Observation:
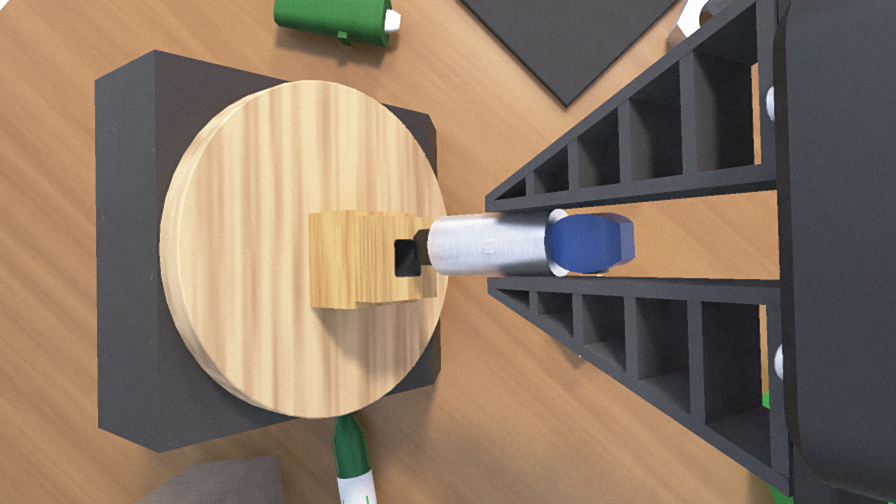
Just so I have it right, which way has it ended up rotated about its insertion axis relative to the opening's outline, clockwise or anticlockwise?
Anticlockwise
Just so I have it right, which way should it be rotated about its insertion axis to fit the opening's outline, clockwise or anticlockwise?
Clockwise
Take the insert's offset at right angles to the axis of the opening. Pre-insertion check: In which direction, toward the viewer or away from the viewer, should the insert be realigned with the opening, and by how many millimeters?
Toward the viewer, 1.9 mm
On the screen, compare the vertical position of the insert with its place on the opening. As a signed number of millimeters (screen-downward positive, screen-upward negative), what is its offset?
-3.2 mm
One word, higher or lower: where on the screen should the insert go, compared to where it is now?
lower
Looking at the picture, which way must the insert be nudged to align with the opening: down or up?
Down
